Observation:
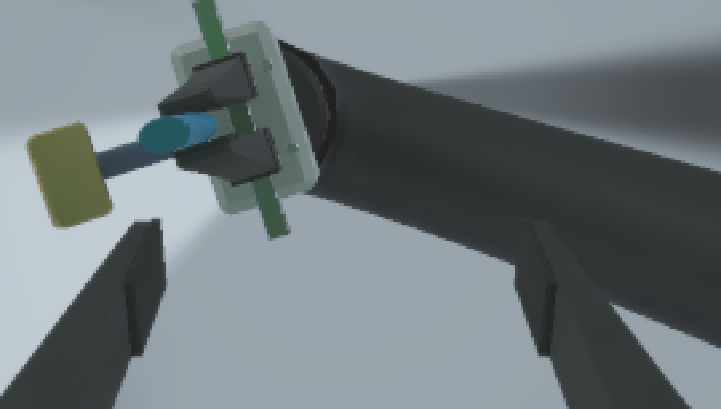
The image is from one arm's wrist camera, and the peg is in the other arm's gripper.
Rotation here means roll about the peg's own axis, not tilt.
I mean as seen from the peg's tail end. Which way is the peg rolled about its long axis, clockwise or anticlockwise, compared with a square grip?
anticlockwise

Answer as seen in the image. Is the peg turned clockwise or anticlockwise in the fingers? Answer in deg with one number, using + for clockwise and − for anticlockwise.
5
